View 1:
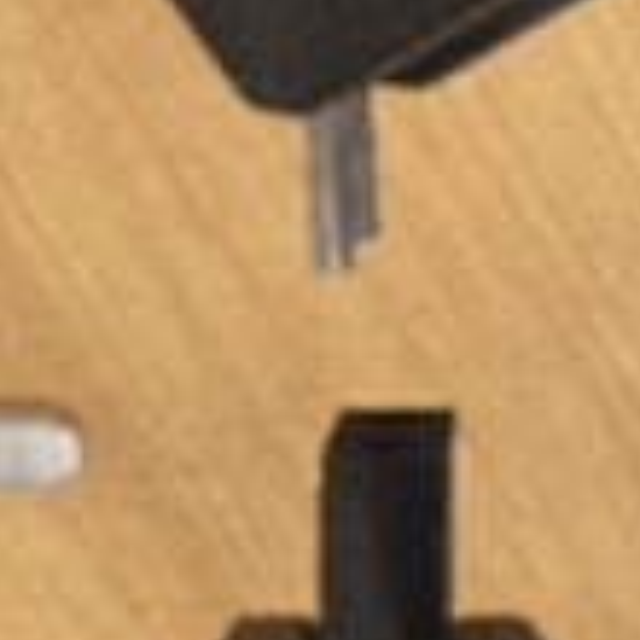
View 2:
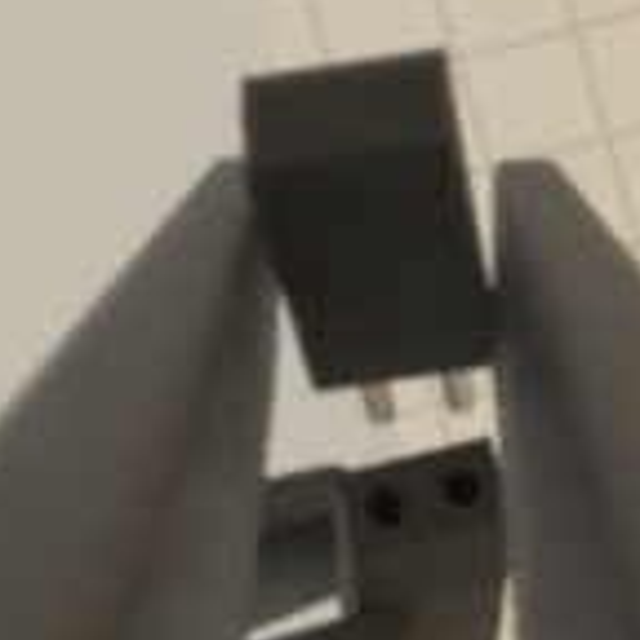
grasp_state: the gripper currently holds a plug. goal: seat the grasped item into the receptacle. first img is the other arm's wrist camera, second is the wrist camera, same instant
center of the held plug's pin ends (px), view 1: (347, 252)
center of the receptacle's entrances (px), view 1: (390, 431)
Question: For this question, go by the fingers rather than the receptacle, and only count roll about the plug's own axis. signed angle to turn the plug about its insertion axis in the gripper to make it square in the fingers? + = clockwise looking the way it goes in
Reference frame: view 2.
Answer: +5°
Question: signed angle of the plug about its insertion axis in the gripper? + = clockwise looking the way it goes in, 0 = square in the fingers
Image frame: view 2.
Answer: -5°
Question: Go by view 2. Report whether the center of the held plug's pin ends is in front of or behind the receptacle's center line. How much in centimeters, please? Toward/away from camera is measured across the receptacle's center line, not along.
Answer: 0.21 cm behind
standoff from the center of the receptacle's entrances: 0.83 cm
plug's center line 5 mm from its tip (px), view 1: (340, 148)
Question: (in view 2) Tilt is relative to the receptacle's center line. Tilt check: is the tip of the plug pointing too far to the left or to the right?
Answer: right
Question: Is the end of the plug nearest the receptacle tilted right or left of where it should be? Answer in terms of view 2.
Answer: right
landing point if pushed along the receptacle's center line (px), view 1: (345, 429)
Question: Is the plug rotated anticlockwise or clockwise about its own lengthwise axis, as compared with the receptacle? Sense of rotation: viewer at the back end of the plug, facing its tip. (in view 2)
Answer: clockwise
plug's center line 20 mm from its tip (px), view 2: (377, 232)
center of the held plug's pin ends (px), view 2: (420, 405)
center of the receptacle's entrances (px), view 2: (424, 495)
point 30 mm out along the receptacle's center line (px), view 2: (434, 259)
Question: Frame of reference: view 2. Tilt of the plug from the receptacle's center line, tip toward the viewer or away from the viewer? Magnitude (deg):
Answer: 1° toward
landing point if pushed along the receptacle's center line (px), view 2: (418, 463)
